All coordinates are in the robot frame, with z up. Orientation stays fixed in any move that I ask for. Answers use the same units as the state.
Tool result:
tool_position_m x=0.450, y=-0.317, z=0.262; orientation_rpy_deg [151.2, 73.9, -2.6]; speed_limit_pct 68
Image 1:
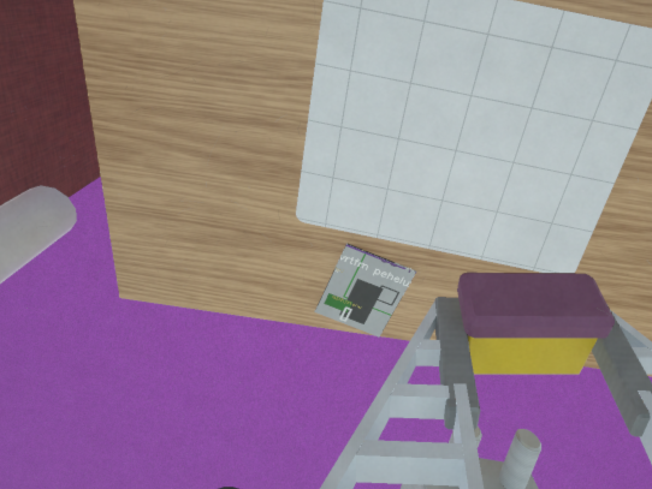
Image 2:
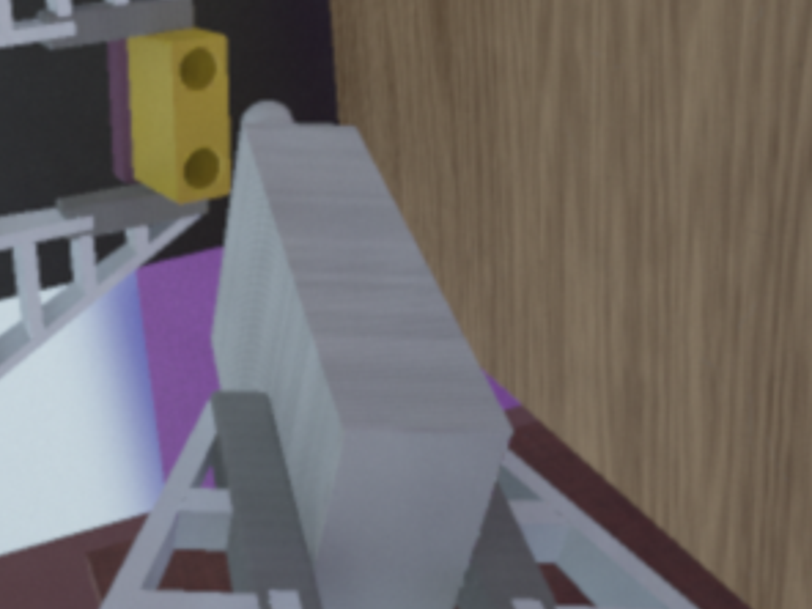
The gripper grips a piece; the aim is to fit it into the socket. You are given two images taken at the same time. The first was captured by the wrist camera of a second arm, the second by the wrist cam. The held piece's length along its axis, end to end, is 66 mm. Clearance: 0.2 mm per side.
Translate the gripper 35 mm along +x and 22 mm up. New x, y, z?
x=0.485, y=-0.317, z=0.284
